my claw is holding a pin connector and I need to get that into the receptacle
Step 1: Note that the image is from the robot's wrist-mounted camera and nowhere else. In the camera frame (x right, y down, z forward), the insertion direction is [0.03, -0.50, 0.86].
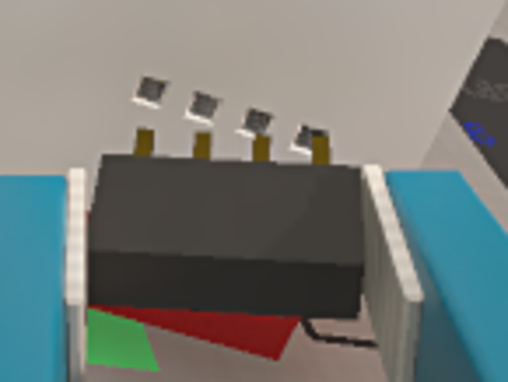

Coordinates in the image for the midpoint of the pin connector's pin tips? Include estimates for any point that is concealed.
(232, 140)
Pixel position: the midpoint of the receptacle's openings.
(230, 116)
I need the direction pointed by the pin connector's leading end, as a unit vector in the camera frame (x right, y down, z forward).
[0.13, -0.56, 0.82]
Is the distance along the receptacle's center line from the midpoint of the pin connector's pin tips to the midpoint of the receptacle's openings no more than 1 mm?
no
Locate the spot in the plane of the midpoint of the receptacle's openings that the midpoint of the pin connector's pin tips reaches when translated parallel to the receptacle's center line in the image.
(229, 116)
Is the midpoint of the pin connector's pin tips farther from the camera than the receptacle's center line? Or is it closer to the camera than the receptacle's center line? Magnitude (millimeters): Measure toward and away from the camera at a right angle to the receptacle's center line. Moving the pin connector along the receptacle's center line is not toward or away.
0.0 mm
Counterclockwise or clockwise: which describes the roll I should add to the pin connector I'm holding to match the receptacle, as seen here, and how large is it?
Clockwise, 20°.
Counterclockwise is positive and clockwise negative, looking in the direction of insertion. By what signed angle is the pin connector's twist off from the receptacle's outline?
+20°
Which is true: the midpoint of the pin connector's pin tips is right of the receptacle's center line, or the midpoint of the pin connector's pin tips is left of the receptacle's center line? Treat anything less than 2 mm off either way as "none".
none
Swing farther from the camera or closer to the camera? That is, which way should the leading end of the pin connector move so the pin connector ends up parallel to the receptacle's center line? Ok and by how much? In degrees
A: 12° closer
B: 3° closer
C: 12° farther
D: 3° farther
D
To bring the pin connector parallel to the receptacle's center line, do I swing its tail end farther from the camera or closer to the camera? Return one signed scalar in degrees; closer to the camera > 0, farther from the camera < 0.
3
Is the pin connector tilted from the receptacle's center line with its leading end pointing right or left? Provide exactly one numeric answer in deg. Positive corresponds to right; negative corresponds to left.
6
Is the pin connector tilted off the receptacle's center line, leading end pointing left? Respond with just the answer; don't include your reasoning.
no
